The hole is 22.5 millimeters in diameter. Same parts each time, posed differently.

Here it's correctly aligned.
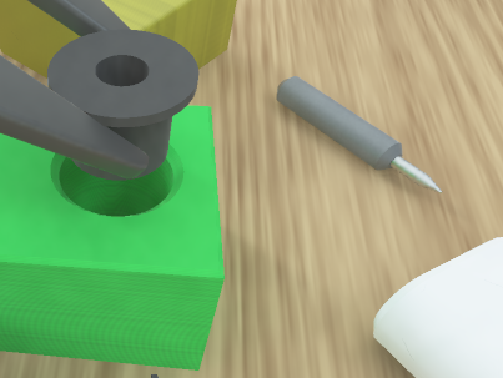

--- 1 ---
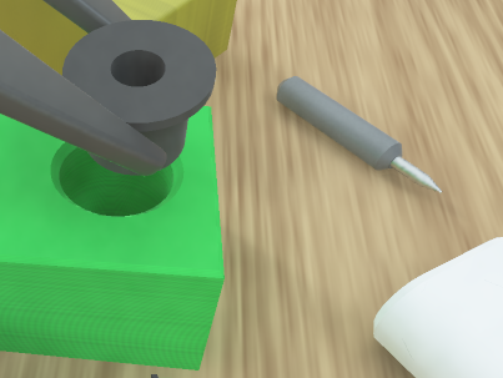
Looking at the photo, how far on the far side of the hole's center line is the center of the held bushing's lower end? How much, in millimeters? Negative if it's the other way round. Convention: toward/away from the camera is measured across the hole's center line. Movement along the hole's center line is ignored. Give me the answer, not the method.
1.8

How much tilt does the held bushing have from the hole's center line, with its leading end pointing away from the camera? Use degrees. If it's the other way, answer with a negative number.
7

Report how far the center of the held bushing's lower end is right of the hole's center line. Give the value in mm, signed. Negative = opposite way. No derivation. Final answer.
3.0

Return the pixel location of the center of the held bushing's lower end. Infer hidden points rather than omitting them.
(134, 136)

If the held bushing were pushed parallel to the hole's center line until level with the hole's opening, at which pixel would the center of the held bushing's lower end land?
(131, 162)

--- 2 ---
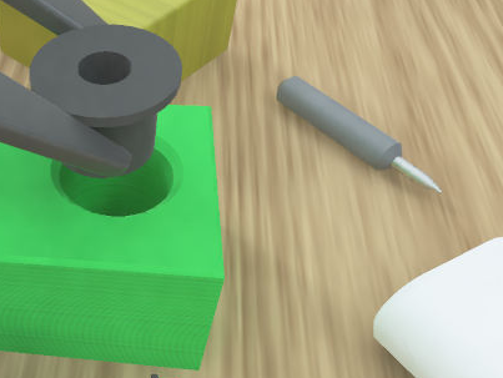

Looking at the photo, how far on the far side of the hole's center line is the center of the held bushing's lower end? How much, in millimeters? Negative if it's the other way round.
-0.7

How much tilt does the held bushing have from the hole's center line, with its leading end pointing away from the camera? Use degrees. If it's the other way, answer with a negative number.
2

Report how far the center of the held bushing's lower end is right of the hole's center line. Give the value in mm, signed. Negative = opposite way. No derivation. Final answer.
-2.6

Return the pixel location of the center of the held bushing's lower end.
(103, 142)

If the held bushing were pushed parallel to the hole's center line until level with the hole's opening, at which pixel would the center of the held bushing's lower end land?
(102, 170)

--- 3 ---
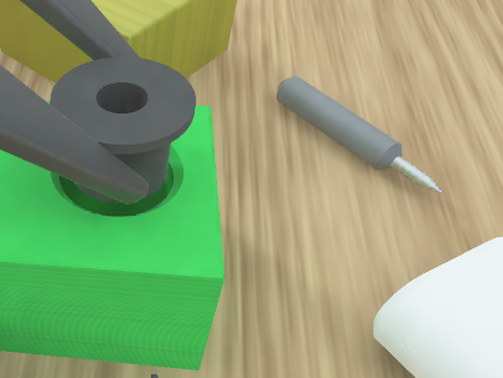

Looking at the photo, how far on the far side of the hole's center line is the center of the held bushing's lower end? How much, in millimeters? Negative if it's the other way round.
-0.1

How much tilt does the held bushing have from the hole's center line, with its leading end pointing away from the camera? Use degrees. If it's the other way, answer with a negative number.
0

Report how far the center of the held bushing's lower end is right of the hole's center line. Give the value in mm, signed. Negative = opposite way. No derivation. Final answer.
0.4

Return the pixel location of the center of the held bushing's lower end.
(118, 168)

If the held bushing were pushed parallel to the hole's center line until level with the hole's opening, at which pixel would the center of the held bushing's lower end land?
(118, 169)

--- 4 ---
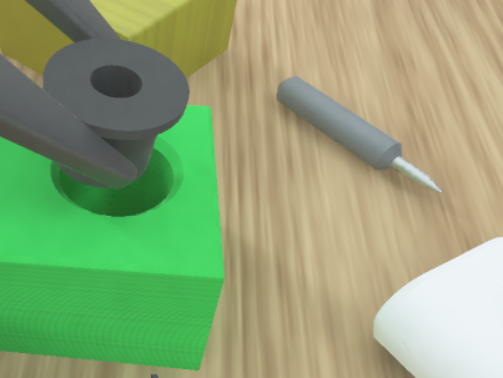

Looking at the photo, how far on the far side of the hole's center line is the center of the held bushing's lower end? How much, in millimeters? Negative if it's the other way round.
0.5

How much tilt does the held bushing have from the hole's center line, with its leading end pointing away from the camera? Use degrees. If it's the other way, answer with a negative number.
1

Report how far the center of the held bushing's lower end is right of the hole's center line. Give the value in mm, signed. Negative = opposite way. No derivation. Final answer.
-3.2

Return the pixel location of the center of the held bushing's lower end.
(100, 152)

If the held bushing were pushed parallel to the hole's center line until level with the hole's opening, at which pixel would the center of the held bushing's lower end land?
(99, 166)

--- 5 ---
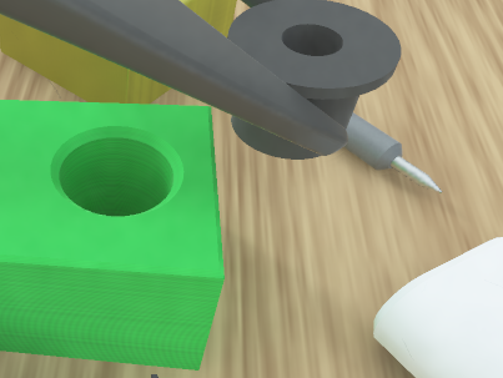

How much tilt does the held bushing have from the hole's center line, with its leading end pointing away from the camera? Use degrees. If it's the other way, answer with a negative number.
0

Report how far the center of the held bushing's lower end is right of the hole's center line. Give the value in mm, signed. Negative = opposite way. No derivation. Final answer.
28.8

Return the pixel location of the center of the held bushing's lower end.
(286, 123)

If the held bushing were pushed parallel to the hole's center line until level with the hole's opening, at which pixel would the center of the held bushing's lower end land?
(272, 170)

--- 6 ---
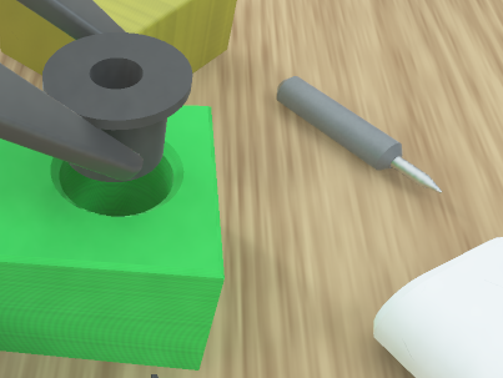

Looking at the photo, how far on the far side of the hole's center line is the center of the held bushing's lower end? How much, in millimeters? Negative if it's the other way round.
0.1

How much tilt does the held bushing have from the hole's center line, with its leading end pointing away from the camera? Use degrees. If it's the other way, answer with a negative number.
0

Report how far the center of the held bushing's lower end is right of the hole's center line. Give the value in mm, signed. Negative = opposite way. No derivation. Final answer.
-0.8

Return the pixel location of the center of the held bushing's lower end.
(113, 147)

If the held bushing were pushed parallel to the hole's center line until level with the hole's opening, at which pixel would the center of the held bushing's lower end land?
(112, 168)

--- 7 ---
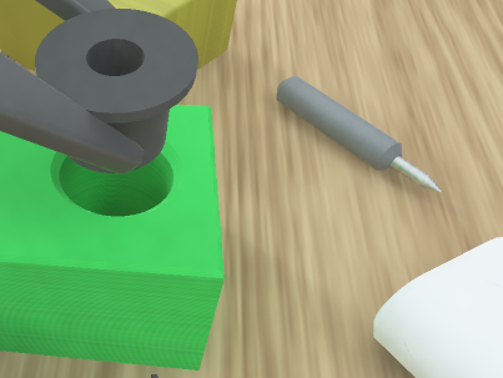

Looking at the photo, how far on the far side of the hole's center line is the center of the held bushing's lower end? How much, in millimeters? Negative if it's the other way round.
-4.2

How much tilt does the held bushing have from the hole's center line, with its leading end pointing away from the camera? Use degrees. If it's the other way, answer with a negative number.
5

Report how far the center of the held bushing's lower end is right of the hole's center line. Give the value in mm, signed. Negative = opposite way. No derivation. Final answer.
-1.1

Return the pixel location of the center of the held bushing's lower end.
(112, 133)

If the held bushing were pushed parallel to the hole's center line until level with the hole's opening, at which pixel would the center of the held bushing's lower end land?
(109, 183)
